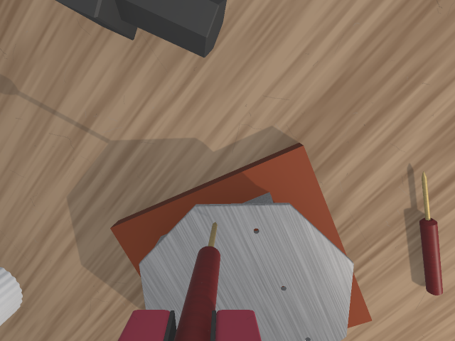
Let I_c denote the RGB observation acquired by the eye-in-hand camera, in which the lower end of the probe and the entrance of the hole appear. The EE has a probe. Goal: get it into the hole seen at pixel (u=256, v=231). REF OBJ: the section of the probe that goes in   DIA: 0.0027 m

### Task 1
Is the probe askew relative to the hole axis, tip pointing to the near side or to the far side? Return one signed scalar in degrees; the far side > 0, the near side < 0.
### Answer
+4
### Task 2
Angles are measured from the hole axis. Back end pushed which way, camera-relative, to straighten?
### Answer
Away from the camera.
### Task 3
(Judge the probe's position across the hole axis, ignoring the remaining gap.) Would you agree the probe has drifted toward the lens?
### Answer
Yes
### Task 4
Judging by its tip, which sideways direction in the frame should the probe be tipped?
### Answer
Right
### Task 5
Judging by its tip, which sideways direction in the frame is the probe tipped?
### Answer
Left
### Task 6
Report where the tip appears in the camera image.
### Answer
(215, 222)
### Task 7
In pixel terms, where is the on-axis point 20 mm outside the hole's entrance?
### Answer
(258, 251)
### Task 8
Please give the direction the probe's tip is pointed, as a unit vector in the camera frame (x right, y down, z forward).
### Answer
[0.02, -0.19, 0.98]
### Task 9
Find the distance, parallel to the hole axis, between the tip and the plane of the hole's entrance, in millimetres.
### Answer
2.6 mm
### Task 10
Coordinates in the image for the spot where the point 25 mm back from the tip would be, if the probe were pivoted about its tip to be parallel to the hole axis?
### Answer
(209, 247)
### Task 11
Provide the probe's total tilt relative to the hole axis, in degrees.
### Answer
5
